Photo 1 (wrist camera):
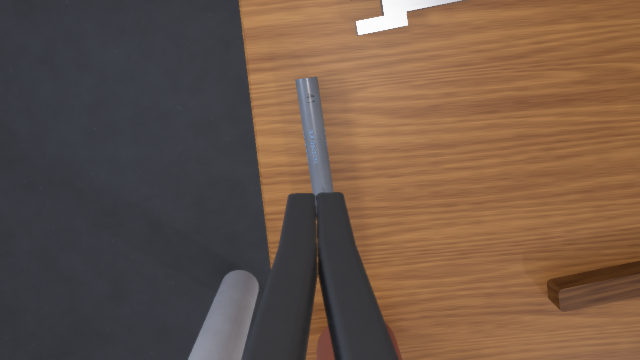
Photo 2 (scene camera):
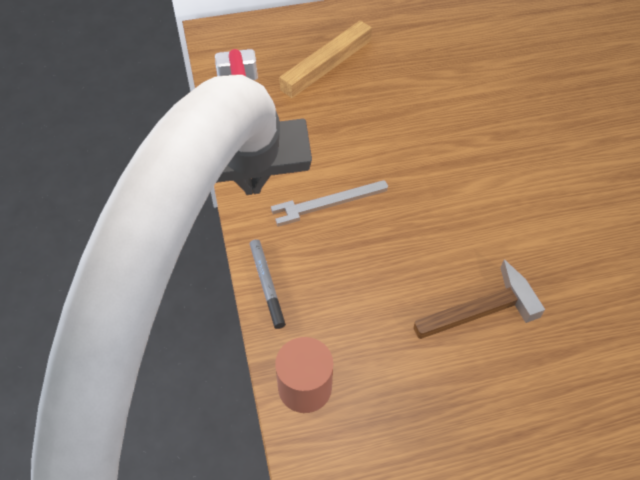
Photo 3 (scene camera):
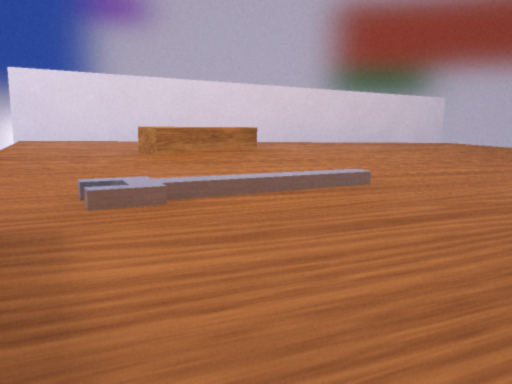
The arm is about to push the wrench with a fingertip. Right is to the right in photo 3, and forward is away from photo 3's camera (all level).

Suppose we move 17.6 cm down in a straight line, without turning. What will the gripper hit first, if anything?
The marker
